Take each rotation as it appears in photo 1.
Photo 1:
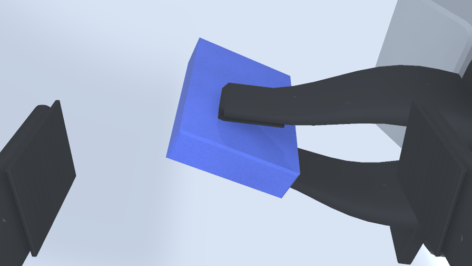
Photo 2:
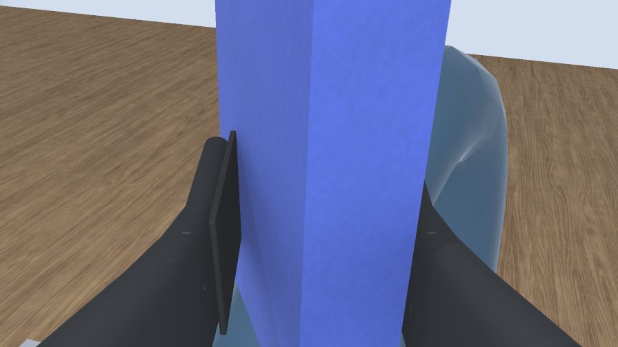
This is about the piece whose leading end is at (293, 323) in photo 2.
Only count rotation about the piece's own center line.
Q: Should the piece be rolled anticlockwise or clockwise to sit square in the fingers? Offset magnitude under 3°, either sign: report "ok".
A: Anticlockwise
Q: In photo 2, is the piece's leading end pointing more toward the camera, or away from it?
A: Away
